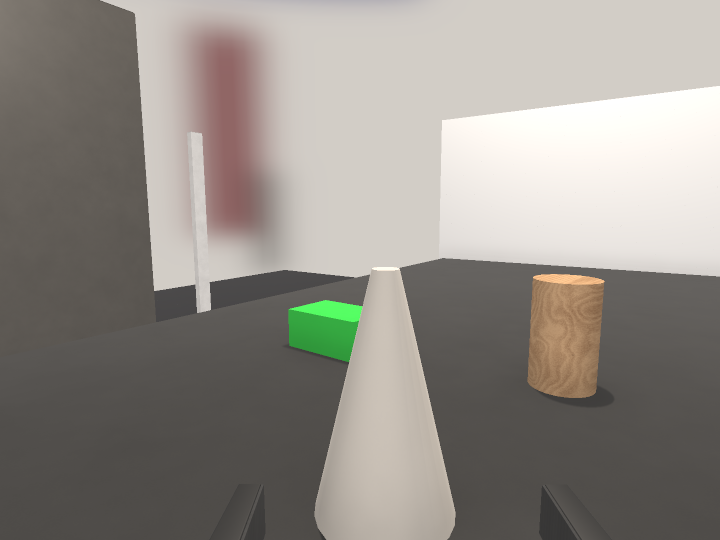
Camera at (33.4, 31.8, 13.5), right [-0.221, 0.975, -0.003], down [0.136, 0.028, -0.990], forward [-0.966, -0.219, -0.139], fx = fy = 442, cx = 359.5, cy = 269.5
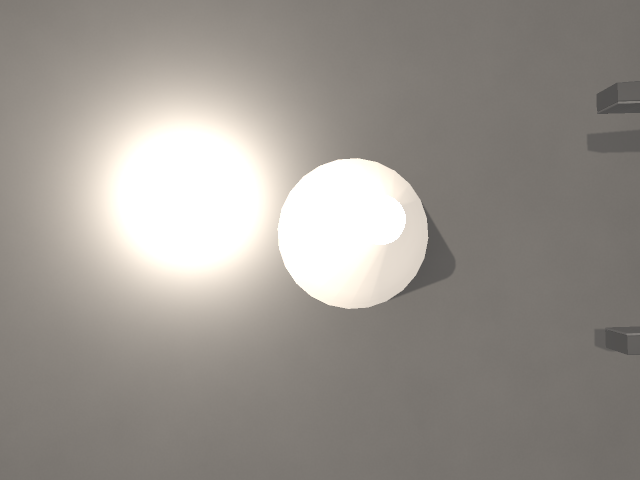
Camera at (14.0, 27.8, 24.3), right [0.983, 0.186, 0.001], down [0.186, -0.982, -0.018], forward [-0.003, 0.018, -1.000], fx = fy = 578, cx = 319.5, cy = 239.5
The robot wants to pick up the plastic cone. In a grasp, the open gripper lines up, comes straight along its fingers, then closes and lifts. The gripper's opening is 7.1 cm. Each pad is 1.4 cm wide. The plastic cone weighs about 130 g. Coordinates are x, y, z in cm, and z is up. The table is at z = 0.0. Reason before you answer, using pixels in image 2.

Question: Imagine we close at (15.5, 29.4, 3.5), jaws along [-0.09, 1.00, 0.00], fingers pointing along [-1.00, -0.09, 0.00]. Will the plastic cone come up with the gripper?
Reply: Open fingertips: (359, 313) and (377, 117)
Their height above the table: 3.5 cm
Way in: clear.
The fingers overlap it by 2.2 cm from their tips.
Width at the pads: 4.8 cm
Once gripped, the pads press on it about 15° from head-on.
Weight: about 130 g
Center of mass: (358, 230)
The pads can hold that.
Answer: Yes.
